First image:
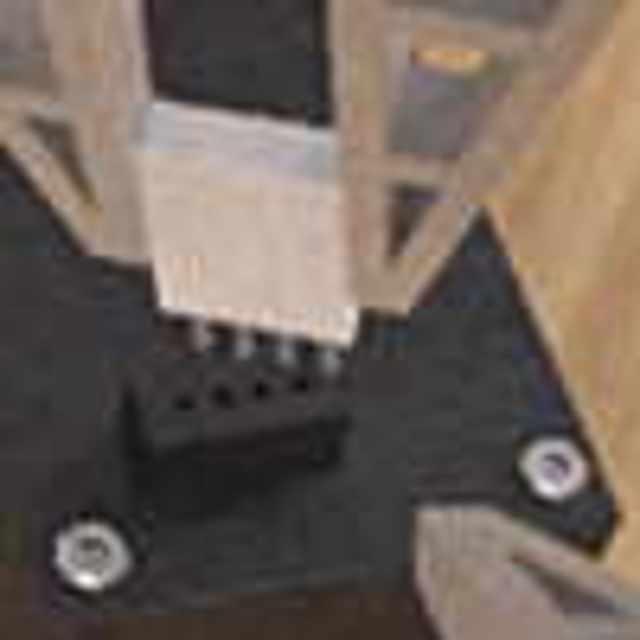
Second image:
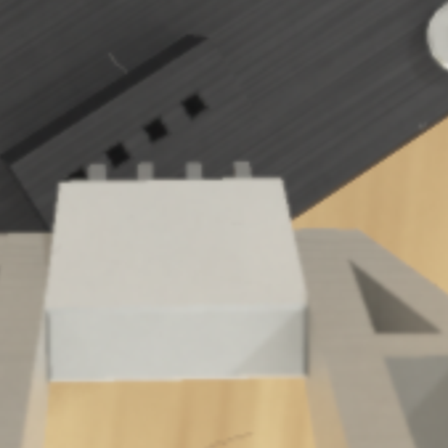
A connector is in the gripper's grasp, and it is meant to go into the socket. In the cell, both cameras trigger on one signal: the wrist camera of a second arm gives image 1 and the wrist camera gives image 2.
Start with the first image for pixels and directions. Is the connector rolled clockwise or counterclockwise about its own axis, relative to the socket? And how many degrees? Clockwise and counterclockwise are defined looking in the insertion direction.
clockwise, 30 degrees
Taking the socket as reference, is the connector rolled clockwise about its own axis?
yes
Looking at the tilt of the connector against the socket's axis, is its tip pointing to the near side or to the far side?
far side
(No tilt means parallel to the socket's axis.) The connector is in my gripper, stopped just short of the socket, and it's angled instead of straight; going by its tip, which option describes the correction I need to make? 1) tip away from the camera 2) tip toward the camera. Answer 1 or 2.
2
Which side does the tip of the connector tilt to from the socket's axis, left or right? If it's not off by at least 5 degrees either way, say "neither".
right
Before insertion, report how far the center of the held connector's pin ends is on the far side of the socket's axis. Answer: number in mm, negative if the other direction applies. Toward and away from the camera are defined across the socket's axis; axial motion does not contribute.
-1.4
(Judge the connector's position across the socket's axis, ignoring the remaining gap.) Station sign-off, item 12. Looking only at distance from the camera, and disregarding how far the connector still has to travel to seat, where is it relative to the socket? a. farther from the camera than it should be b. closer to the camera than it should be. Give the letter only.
b
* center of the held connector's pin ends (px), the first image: (267, 354)
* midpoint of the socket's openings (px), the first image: (242, 392)
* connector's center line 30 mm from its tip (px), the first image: (249, 165)
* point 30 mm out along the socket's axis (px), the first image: (306, 164)
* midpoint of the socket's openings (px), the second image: (137, 143)
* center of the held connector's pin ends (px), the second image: (169, 170)
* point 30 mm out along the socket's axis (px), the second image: (213, 179)
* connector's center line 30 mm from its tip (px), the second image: (176, 324)
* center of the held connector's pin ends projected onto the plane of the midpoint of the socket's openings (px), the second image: (151, 160)
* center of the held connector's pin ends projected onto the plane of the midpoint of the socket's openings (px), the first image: (251, 409)
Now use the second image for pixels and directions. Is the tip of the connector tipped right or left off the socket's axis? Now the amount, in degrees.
right, 9 degrees
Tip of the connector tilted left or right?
Right
